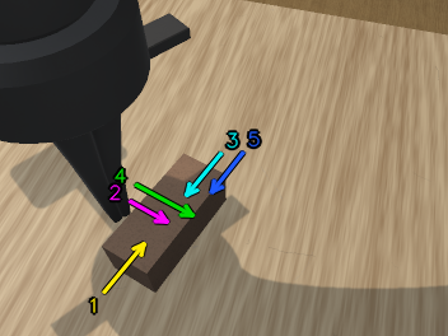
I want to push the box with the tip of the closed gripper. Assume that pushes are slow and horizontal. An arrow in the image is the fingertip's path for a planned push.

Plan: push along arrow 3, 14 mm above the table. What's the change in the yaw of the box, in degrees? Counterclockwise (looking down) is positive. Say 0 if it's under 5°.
0

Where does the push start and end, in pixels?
From [220, 153] to [187, 194]
